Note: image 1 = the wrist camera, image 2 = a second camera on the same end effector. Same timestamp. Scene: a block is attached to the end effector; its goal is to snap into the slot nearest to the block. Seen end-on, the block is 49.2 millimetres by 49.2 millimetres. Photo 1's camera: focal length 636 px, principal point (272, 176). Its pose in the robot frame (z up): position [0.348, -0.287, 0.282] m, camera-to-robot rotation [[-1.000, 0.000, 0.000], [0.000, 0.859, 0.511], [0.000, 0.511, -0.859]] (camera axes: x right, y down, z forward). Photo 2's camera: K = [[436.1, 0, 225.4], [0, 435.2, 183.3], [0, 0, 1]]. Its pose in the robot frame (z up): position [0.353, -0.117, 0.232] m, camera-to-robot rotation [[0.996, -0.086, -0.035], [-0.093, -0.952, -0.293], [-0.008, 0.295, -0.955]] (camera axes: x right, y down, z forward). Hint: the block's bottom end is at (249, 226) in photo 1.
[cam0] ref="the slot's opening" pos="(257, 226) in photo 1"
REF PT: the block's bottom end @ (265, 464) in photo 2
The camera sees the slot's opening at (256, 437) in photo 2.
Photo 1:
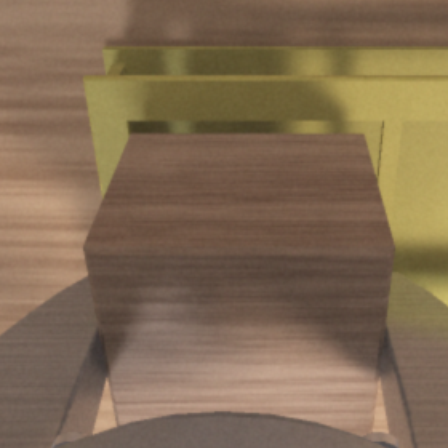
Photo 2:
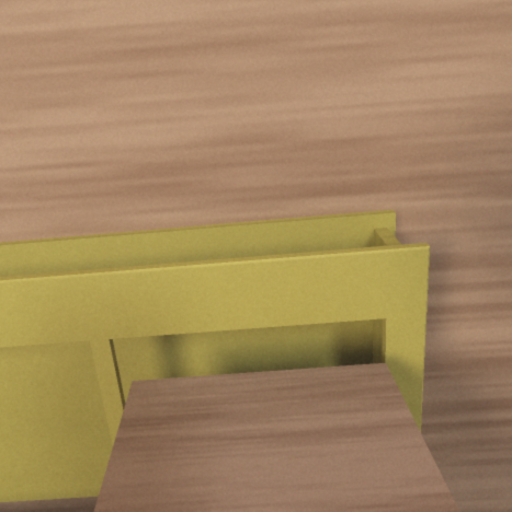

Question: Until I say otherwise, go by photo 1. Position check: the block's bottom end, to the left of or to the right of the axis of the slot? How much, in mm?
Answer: 1.7 mm left
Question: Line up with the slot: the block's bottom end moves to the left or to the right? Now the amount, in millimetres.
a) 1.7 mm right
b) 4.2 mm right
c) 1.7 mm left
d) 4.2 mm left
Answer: a
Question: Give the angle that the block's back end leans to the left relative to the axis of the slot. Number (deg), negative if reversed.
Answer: 0.0
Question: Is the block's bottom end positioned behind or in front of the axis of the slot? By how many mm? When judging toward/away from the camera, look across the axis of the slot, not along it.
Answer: 2.7 mm in front
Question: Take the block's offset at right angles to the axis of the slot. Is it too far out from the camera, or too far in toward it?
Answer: Too far in toward the camera, 2.7 mm.
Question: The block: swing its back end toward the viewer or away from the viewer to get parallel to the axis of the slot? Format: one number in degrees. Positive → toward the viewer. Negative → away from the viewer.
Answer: -0.1
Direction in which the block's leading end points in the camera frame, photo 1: [0.00, -0.51, 0.86]
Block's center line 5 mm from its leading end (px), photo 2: (267, 486)
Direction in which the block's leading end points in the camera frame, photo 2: [0.01, -0.30, 0.96]
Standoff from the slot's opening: 4.2 mm
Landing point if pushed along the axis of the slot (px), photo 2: (264, 446)
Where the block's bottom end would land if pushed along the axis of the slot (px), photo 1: (250, 216)
